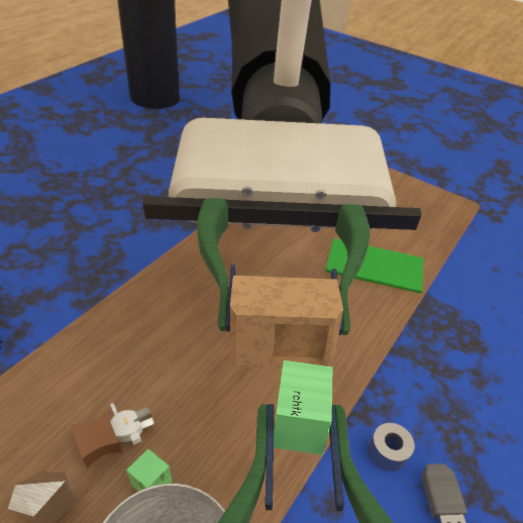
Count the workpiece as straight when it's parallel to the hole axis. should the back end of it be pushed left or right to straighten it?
right

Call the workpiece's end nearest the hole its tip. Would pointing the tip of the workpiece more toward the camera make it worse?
No

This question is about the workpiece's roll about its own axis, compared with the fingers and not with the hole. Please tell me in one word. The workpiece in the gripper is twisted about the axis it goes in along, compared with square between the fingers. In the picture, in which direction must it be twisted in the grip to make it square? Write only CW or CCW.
CCW

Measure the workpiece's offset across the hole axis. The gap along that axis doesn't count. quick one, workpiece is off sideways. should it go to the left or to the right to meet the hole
to the left

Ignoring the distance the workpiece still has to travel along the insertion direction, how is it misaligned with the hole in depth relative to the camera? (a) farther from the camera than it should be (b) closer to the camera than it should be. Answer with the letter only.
b
